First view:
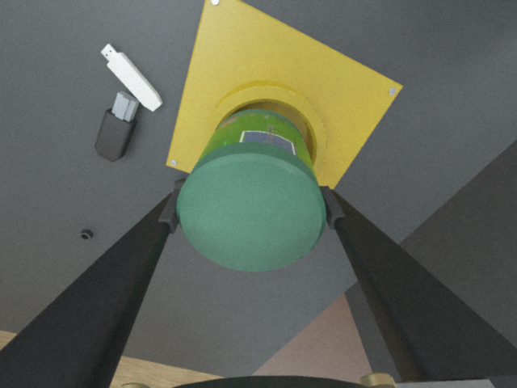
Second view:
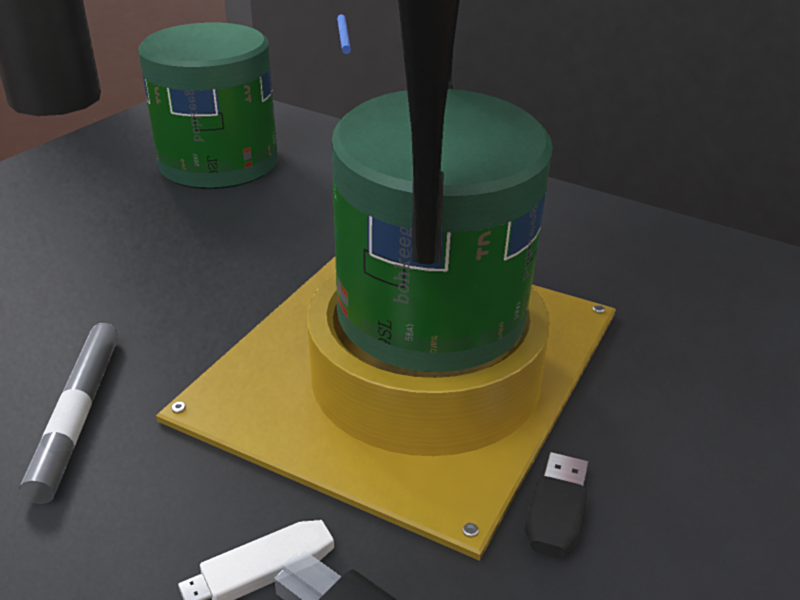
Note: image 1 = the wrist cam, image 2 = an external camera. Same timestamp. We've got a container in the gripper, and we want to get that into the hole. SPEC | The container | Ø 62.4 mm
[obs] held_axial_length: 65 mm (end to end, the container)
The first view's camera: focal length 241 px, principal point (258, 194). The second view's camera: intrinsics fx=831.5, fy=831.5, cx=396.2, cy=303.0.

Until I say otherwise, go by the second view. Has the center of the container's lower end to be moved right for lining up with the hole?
no

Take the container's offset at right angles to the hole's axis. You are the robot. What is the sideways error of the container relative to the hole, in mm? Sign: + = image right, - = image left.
+1.1 mm

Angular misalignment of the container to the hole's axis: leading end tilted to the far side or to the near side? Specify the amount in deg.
3 degrees to the far side

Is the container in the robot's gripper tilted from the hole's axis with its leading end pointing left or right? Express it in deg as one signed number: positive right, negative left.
-1

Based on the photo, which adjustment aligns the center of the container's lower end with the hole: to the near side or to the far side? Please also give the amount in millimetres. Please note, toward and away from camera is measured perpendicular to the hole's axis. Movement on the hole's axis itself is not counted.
4.3 mm to the far side
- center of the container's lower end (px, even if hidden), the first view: (257, 158)
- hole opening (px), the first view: (264, 154)
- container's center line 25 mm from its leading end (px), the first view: (255, 177)
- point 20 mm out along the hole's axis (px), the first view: (265, 167)
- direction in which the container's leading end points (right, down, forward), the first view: [0.04, -0.55, 0.84]
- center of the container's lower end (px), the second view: (431, 311)
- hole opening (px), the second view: (428, 311)
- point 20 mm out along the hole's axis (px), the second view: (430, 261)
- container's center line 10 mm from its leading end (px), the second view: (432, 287)
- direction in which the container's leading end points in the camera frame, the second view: [-0.02, 0.78, 0.62]
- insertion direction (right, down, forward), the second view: [-0.01, 0.82, 0.58]
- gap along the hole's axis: 3.2 mm
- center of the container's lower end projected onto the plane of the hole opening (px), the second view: (431, 319)
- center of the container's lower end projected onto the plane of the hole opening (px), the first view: (257, 156)
